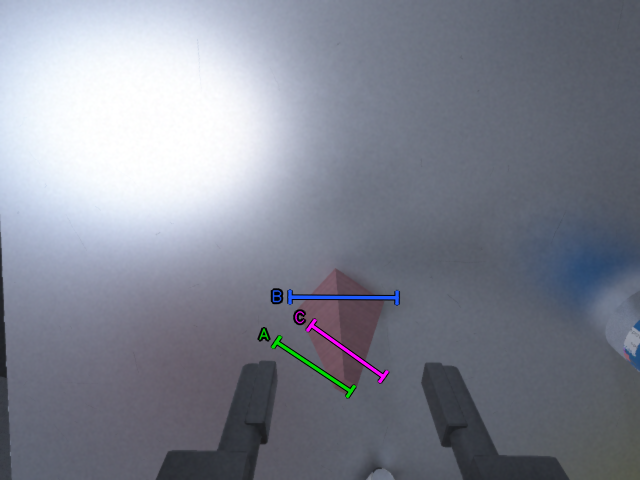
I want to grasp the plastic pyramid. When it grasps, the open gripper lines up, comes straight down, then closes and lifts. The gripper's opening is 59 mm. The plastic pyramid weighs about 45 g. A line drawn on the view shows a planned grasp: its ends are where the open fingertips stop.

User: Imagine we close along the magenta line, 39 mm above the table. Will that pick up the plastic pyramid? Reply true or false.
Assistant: true
